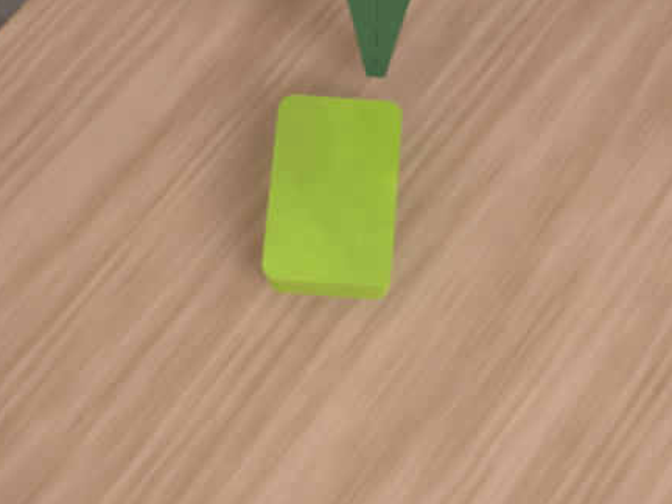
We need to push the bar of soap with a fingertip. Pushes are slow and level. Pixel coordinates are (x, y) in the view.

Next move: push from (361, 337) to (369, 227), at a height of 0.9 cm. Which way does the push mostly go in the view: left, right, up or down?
up

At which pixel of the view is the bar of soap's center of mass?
(334, 197)

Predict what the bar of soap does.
It slides, and turns counterclockwise by about 15° (seen from above).
